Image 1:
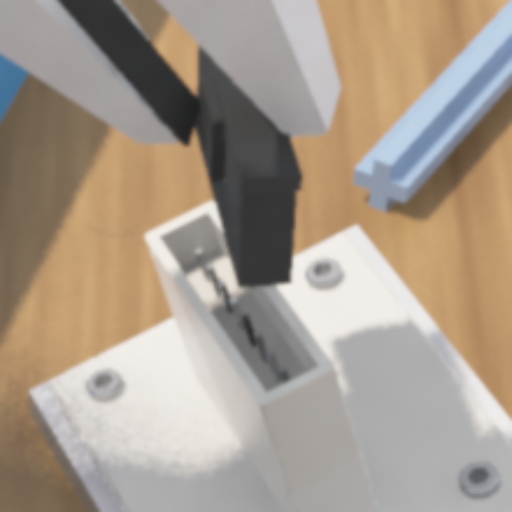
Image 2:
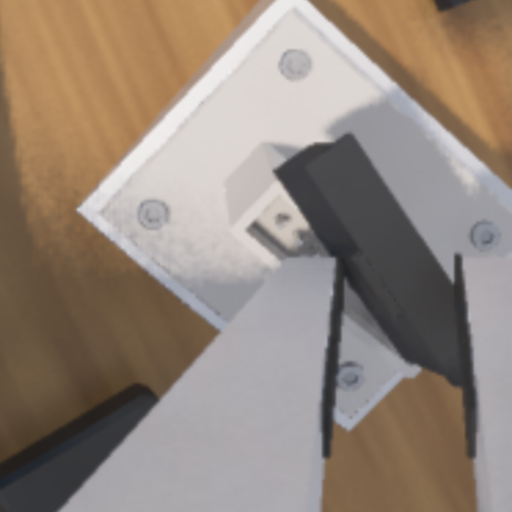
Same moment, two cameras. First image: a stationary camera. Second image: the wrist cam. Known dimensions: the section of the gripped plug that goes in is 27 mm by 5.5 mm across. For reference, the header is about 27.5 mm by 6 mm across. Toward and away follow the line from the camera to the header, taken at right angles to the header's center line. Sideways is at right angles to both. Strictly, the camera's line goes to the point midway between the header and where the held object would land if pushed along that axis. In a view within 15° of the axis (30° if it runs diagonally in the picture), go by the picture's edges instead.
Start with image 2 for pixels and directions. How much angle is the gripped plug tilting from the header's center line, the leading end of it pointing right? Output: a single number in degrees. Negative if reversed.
-15

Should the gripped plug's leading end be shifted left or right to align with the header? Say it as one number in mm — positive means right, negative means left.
-2.7

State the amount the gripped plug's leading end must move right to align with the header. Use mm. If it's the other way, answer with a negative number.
-2.7

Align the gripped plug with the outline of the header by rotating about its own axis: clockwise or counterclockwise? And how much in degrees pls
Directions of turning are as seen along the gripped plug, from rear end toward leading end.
counterclockwise, 15°

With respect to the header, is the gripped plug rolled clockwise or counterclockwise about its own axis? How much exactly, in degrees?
clockwise, 15°

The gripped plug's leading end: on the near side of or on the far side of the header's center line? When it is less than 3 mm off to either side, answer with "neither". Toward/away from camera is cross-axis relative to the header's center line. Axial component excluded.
near side

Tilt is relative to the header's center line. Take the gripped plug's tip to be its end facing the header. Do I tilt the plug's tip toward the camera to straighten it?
Yes.

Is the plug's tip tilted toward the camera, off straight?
No.

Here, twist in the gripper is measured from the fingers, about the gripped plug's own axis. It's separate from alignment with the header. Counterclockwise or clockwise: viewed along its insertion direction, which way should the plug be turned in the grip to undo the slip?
It should be turned clockwise in the grip.
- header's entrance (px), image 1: [236, 299]
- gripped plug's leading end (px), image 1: [241, 207]
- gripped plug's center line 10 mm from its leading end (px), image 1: [245, 130]
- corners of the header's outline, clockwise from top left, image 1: [158, 236], [207, 211], [319, 366], [266, 392]
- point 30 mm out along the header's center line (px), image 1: [167, 94]
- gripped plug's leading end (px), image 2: [356, 254]
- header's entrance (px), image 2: [346, 284]
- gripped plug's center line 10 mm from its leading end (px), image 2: [389, 261]
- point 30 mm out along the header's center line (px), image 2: [393, 384]
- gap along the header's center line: 7.5 mm
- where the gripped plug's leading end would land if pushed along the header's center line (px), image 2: [346, 235]
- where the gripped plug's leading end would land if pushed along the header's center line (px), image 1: [257, 256]

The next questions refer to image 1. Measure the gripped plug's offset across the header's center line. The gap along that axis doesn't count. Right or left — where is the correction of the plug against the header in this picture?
Left

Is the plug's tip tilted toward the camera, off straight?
Yes.
